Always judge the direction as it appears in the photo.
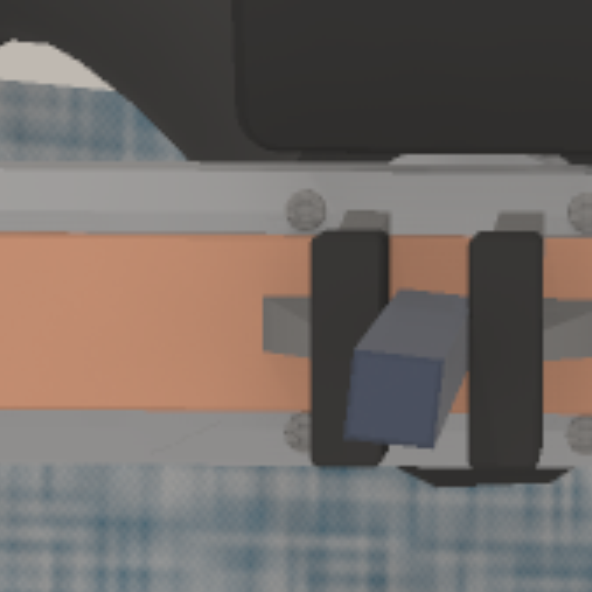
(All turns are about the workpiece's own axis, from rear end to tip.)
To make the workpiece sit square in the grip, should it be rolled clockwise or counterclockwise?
Counterclockwise
